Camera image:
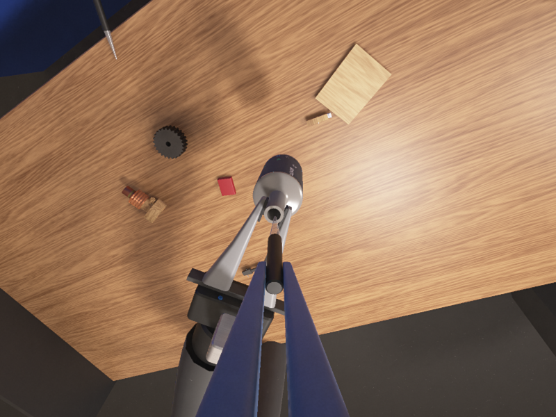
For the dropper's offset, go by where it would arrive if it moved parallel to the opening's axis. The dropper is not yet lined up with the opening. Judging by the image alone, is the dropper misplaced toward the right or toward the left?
Toward the right

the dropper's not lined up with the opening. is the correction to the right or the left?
to the left

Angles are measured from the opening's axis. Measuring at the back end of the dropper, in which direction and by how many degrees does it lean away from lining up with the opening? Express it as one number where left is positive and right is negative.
-4.4°

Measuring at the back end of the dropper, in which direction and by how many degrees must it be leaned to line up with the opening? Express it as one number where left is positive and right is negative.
+4.4°

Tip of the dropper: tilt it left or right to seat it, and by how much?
Right by 4.4°
